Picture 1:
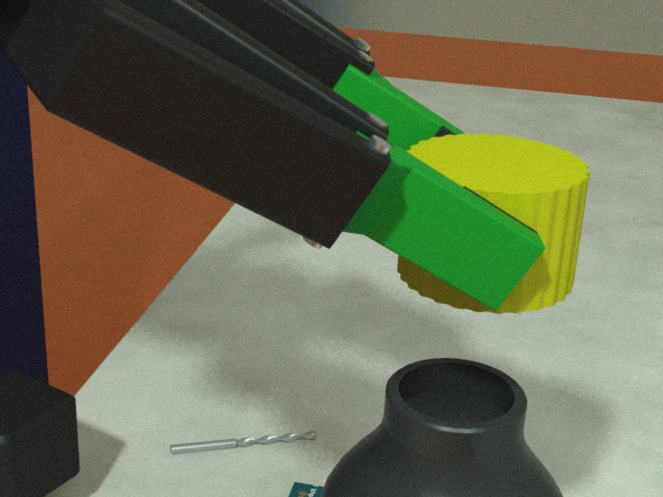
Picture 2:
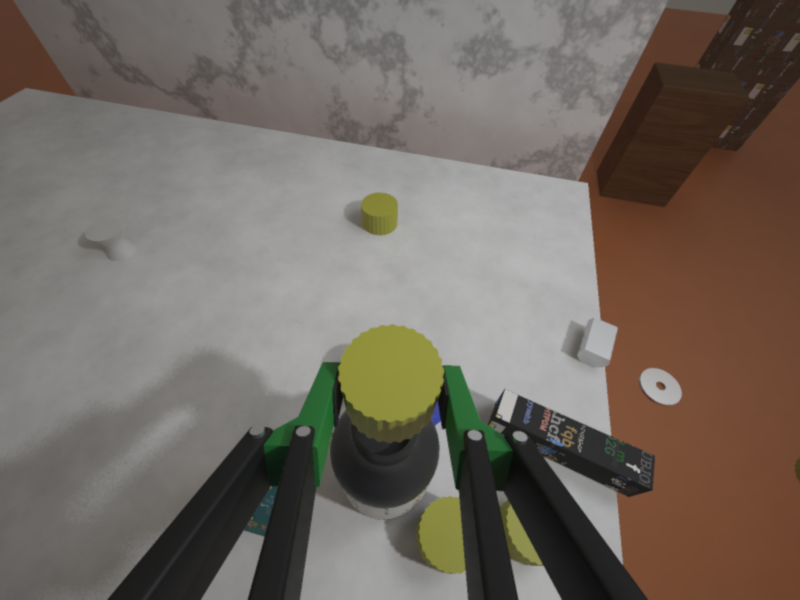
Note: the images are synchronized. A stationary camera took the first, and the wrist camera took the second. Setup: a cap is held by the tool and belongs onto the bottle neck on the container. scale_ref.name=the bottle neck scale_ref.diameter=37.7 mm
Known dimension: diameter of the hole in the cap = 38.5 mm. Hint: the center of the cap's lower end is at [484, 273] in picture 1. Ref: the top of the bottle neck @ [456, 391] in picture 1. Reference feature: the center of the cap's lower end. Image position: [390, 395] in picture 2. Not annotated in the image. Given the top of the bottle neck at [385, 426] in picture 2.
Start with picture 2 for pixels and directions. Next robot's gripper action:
Shift the cap 0.26 cm to the left and 0.36 cm nearer to the camera. Then slide it straight on.
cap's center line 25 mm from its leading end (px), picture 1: [494, 180]
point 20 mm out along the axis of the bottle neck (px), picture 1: [463, 324]
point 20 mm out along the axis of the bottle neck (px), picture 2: [385, 414]
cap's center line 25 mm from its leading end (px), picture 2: [391, 373]
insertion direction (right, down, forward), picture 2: [-0.03, 0.58, 0.81]
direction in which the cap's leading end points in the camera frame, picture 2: [-0.03, 0.58, 0.81]
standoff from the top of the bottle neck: 3.58 cm
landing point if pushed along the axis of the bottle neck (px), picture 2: [389, 419]
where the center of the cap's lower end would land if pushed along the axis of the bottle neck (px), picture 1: [471, 396]
